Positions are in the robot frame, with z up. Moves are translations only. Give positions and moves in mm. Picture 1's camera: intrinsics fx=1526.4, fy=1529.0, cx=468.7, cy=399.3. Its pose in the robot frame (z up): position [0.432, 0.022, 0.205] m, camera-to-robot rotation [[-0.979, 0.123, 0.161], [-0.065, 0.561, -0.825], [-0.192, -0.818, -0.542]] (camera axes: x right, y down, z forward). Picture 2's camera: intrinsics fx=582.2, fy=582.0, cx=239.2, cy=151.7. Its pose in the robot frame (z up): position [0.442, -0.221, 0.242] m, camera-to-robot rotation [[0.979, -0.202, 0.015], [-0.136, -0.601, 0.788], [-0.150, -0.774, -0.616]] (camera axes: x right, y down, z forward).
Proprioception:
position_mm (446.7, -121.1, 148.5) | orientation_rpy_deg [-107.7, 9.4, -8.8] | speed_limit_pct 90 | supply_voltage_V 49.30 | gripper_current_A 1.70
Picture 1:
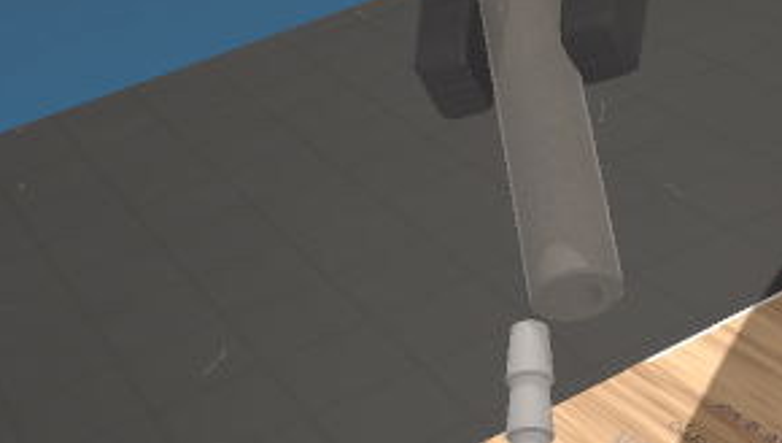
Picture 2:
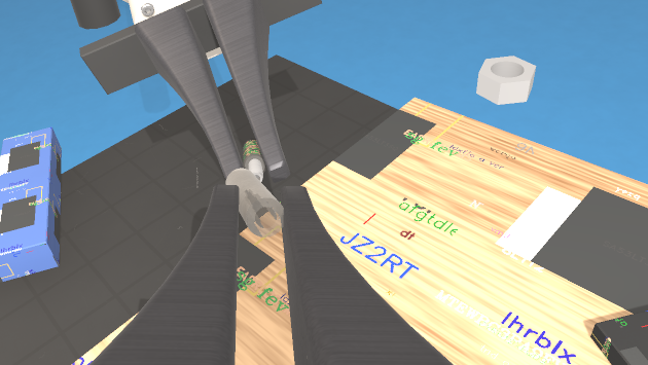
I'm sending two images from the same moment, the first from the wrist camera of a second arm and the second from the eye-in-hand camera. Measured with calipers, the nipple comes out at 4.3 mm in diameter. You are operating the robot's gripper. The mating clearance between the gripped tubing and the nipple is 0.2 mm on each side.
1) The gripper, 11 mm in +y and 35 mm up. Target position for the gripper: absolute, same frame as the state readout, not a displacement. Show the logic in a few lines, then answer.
Now at (446.7, -121.1, 148.5)
Move by (0.0, 11.0, 35.0)
x: 446.7 + 0.0 = 446.7
y: -121.1 + 11.0 = -110.1
z: 148.5 + 35.0 = 183.5
=> (446.7, -110.1, 183.5)
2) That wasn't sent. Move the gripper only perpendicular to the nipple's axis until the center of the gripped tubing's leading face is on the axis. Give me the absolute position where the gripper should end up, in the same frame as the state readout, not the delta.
(451.2, -121.3, 148.5)
